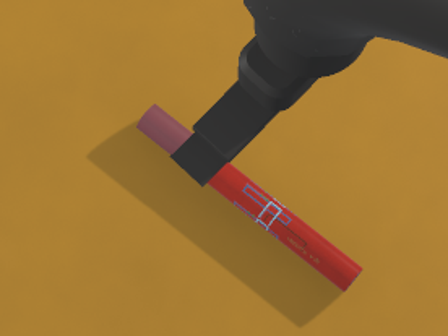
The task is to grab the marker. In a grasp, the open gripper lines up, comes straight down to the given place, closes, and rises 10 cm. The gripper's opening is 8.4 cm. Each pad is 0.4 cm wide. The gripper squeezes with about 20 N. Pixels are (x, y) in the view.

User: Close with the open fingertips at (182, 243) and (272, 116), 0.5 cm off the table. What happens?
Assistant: It's held firmly, and lifts cleanly.
